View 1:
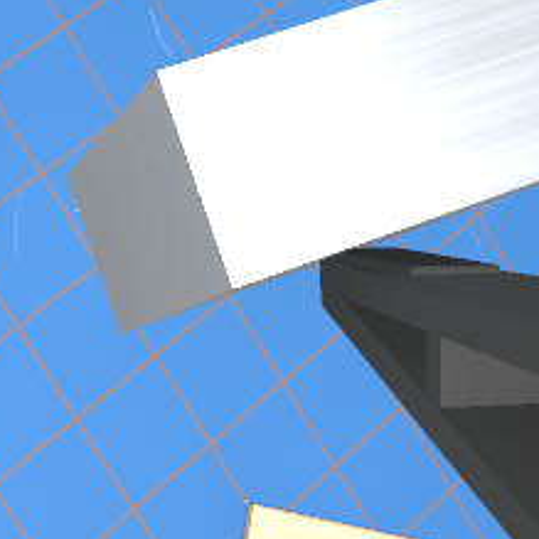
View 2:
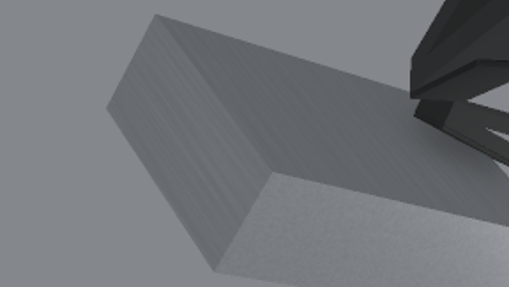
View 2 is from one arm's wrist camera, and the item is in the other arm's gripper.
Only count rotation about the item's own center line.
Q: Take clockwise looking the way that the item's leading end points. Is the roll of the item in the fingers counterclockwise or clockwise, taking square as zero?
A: Counterclockwise

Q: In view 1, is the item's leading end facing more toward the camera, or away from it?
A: Away

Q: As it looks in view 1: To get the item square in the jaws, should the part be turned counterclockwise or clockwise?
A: Clockwise

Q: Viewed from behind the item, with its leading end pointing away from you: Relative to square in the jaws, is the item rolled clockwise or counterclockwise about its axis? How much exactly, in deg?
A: Counterclockwise, 18°

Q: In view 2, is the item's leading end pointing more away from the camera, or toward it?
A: Toward

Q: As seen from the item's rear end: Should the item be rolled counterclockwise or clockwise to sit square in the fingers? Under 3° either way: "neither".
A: Clockwise
